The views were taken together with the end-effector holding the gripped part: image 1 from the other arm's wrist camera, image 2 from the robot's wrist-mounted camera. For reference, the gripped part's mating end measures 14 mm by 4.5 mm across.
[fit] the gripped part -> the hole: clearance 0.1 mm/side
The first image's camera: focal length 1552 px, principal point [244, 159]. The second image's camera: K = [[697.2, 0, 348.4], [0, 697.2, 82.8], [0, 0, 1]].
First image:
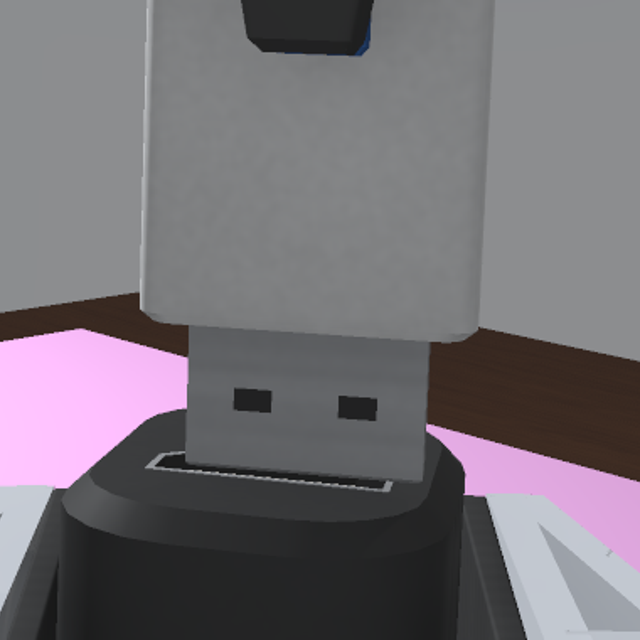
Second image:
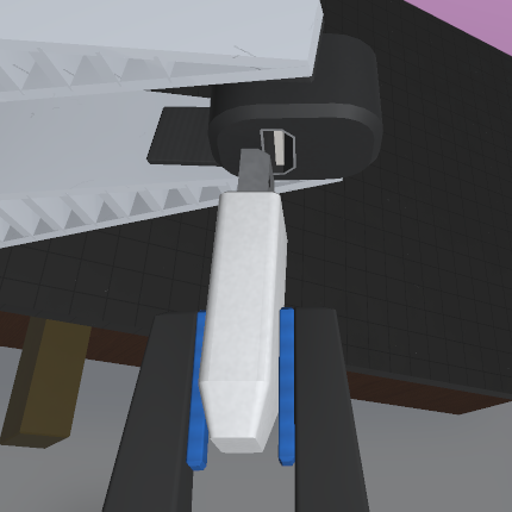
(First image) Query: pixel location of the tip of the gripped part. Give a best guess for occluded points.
[306, 463]
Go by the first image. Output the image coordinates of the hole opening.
[273, 468]
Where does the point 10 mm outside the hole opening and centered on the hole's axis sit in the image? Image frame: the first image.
[280, 310]
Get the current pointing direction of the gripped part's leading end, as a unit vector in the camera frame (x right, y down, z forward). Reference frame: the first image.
[-0.03, 0.99, 0.12]
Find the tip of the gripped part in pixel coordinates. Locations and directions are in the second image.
[259, 168]
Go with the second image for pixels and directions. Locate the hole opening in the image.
[279, 152]
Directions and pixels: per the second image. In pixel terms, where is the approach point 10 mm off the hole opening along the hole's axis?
[278, 206]
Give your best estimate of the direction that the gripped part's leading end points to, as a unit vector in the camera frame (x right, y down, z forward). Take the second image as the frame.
[-0.01, -0.81, 0.59]
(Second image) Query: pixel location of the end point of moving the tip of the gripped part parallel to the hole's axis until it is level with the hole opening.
[259, 161]
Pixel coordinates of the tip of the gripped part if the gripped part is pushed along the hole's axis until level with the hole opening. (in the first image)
[305, 487]
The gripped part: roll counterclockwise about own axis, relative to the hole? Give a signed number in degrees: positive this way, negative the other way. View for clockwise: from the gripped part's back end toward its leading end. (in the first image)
2
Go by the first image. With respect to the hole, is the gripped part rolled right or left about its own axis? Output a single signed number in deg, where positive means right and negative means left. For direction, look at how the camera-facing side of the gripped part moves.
2
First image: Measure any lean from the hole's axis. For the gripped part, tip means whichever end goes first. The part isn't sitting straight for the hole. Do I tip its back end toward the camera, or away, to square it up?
Away
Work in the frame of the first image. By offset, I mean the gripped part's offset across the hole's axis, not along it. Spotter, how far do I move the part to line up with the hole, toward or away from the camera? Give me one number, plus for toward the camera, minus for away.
-3.8 mm
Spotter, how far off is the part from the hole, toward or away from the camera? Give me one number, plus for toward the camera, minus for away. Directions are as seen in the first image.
+3.8 mm
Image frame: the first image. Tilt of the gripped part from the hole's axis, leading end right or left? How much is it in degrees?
0°
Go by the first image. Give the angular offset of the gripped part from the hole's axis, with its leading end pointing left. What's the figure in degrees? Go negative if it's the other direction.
0
